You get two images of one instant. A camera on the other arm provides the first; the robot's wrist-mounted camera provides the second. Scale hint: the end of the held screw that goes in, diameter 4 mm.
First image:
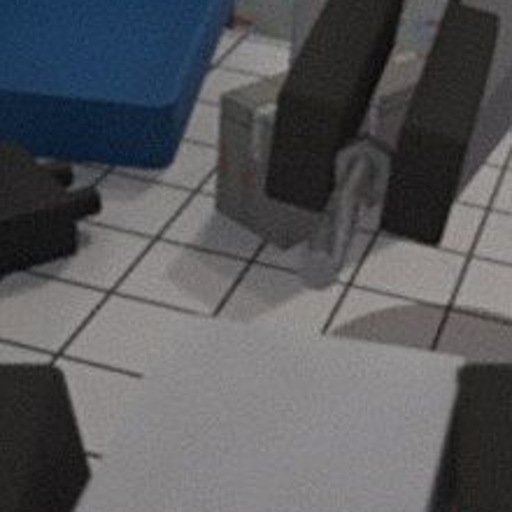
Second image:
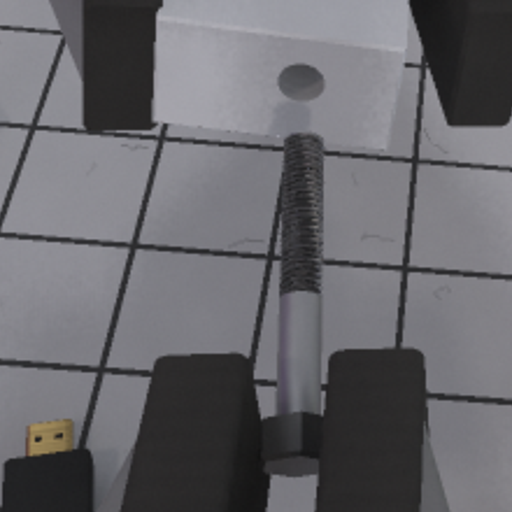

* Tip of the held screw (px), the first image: [317, 272]
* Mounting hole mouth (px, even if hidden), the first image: [295, 372]
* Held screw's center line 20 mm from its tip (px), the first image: [351, 195]
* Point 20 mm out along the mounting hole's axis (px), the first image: [353, 222]
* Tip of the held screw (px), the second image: [304, 140]
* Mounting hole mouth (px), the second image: [301, 82]
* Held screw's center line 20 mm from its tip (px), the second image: [300, 335]
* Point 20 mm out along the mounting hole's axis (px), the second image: [281, 213]
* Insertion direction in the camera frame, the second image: [-0.03, -0.58, 0.81]
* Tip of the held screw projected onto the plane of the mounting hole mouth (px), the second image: [313, 73]
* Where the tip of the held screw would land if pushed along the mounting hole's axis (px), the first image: [282, 359]
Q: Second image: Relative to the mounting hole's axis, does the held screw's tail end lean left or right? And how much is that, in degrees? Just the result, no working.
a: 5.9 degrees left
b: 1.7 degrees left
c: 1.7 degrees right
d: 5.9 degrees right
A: d
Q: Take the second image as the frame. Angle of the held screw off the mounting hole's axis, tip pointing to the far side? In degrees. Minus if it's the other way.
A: -19.9
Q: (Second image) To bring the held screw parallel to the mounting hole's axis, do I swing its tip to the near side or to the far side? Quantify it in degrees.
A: 19.9 degrees to the far side
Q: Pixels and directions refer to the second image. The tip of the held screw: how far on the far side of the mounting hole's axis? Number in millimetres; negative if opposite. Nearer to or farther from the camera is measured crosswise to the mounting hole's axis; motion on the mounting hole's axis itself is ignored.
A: -1.5
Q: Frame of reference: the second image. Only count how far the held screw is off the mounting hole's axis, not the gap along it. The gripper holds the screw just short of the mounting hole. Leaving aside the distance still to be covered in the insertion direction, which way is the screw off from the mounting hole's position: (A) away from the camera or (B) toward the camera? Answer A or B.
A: B
